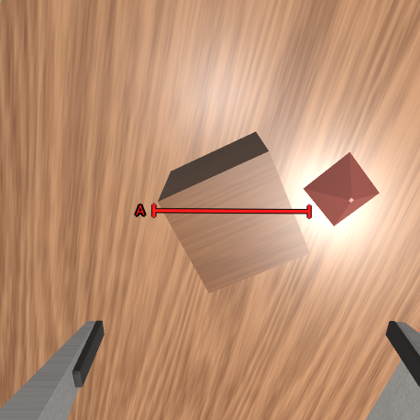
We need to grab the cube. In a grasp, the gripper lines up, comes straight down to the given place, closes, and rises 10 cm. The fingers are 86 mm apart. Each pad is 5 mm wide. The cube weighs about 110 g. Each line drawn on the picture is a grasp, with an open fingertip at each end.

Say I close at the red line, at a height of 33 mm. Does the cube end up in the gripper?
Yes.
